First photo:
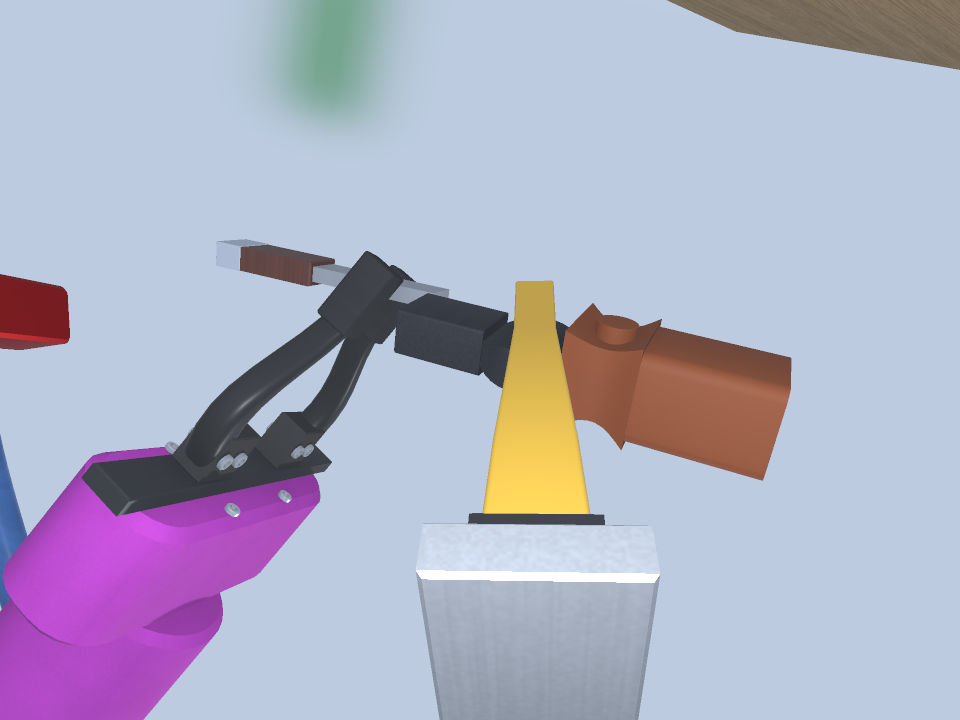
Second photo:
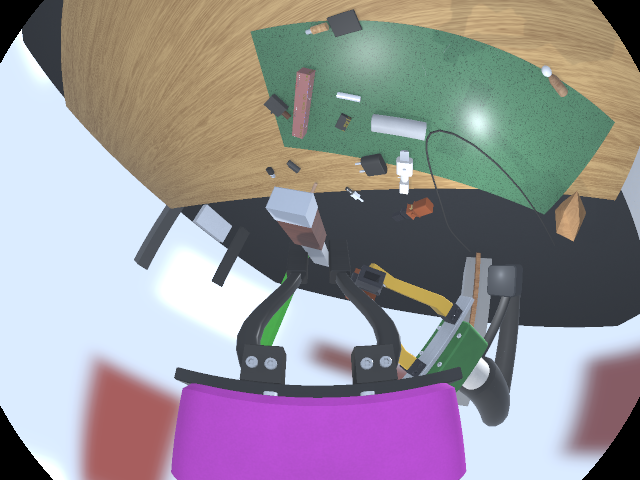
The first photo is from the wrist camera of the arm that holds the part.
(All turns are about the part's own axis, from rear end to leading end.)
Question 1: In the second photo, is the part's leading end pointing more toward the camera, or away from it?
toward
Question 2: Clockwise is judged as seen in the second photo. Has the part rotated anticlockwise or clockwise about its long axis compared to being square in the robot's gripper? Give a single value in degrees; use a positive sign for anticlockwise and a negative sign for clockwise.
16.9
